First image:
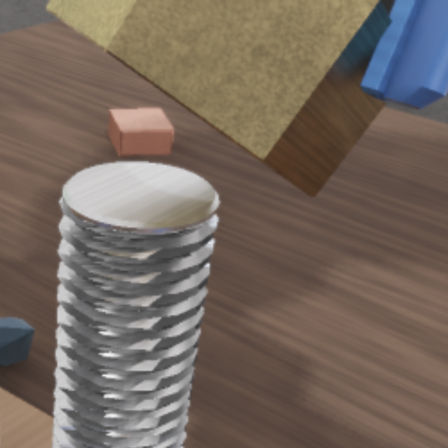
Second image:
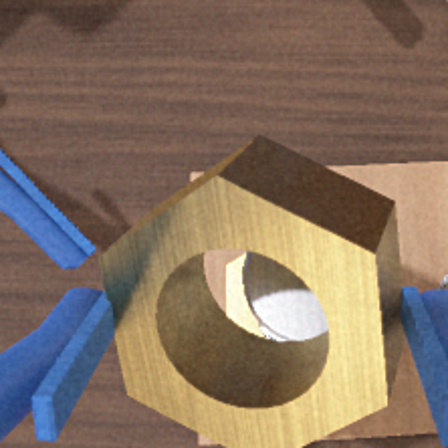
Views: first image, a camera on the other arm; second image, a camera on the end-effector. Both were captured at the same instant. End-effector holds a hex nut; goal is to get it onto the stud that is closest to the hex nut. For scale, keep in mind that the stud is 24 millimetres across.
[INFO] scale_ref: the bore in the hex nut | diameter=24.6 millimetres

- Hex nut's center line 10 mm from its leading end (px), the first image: (226, 37)
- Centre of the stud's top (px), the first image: (140, 190)
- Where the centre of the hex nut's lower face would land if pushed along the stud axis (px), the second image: (280, 281)
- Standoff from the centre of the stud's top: 1.4 cm

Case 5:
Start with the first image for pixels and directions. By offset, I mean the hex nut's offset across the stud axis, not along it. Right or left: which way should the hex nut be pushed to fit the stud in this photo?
It should be pushed to the left.
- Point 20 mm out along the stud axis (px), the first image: (153, 48)

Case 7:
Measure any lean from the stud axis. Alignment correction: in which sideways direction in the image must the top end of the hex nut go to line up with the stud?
Left

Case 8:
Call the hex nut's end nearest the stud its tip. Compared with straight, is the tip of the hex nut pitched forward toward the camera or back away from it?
The tip is pitched forward toward the camera.

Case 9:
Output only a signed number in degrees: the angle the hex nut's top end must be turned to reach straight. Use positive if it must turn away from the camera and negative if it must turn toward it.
-17
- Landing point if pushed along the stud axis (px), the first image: (170, 199)

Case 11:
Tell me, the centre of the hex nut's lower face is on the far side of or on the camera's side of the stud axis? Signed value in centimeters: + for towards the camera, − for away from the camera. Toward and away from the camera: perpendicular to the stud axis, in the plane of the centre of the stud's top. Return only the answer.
0.3
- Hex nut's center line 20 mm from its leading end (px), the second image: (241, 331)
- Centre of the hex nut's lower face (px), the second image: (278, 271)
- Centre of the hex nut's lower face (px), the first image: (181, 105)
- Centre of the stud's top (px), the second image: (310, 277)

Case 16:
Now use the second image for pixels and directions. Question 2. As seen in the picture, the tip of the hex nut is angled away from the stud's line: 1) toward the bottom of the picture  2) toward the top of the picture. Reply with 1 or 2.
2
